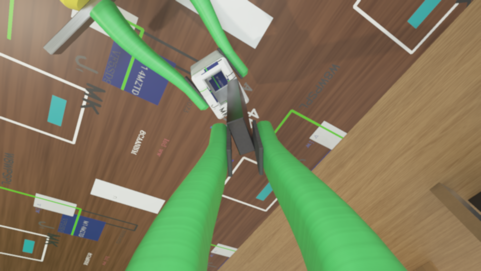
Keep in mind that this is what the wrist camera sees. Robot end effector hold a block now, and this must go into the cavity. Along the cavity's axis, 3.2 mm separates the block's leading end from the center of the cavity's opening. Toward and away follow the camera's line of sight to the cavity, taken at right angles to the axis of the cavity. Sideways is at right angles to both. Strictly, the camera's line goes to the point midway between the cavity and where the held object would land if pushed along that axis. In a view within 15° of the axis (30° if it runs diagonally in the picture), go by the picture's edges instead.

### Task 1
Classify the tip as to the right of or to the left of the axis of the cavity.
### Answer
Right
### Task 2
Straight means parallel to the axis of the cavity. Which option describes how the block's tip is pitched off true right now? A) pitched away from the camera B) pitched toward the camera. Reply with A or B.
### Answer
A
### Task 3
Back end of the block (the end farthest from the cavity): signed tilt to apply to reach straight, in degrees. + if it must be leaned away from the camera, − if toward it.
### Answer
7°
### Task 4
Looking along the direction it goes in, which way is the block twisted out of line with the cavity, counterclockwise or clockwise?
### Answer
It's twisted 10° clockwise out of line.
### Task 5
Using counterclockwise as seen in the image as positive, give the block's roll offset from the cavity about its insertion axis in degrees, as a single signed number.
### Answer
-10
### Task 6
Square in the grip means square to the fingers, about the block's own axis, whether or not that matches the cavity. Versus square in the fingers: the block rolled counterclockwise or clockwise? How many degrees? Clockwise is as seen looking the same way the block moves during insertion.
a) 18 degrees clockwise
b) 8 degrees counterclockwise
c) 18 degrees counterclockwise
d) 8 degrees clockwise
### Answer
c
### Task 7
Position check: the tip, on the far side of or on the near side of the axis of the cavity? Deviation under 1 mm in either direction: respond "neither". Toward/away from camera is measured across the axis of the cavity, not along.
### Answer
Far side
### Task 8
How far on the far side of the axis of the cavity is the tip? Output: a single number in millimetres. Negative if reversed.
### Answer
5
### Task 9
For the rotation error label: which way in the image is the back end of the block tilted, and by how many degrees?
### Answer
Left, 7°
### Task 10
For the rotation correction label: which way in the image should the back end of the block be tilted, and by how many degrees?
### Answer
Right, 7°
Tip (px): (236, 90)
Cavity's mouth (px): (221, 88)
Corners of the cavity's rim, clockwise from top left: (204, 80), (221, 69), (237, 96), (221, 106)
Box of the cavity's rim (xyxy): [204, 69, 237, 106]
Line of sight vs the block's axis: 14 degrees
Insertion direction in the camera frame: [-0.21, -0.45, 0.87]
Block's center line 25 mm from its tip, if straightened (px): (244, 103)
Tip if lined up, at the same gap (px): (221, 90)
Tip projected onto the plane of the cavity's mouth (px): (235, 89)
